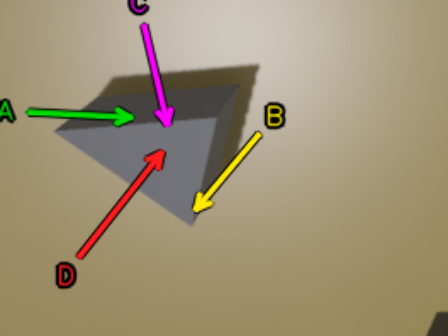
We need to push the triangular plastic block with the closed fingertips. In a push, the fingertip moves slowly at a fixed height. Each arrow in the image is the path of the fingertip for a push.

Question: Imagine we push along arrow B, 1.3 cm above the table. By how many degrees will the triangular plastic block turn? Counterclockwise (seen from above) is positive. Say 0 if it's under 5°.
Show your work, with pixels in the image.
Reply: The push goes from (258, 134) to (196, 209).
In the image, it goes mostly down.
The center of mass is at (170, 140). Projected to the push's height, it's at (174, 135).
The push's line passes right of the center of mass.
Pushing down, right of the center of mass, turns it clockwise.
Answer: -20
